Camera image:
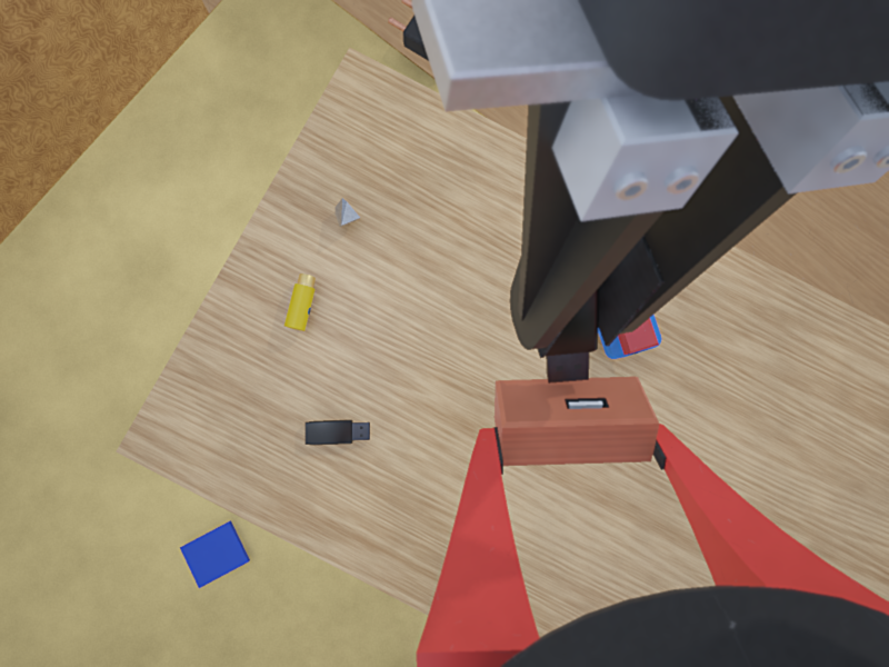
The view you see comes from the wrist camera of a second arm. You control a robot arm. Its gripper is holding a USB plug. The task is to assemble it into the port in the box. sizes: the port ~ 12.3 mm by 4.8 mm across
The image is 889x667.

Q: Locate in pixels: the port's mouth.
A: (586, 403)
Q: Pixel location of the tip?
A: (567, 377)
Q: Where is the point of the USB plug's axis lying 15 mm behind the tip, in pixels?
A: (567, 337)
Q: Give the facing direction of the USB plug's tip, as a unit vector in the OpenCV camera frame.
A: [0.13, 0.79, 0.60]
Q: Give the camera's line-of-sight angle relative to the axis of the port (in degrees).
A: 51 deg
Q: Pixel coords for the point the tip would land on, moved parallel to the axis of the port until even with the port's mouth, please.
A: (566, 387)
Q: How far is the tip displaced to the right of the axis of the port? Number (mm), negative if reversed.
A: -6.4
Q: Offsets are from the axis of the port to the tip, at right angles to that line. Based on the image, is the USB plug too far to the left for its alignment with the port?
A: Yes
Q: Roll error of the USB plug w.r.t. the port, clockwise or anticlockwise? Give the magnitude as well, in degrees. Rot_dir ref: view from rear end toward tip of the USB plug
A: Clockwise, 2 deg
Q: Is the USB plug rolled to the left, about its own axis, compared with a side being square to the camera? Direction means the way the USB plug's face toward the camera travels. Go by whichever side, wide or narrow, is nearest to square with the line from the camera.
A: No
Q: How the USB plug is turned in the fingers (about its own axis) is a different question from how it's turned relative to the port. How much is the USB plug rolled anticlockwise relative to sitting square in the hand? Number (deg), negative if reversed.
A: -16
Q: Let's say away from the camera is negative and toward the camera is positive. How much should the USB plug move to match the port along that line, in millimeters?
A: +6.1 mm
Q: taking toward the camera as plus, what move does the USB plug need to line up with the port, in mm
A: +6.1 mm
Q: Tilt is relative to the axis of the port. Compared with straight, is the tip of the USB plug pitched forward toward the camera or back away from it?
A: The tip is pitched back away from the camera.
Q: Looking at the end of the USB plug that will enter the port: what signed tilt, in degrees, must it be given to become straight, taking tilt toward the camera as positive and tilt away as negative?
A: 5°
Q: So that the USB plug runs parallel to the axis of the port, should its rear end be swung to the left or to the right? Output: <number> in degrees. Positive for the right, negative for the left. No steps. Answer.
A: 5
